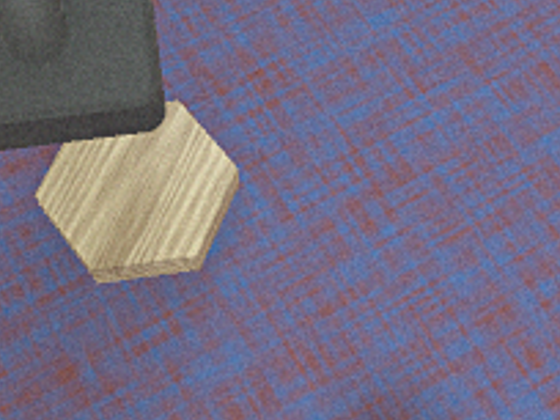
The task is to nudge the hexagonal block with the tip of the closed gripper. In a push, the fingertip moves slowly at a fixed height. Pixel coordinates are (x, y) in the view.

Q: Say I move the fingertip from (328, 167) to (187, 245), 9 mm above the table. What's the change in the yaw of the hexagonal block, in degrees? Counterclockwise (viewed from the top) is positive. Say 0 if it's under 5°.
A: -19
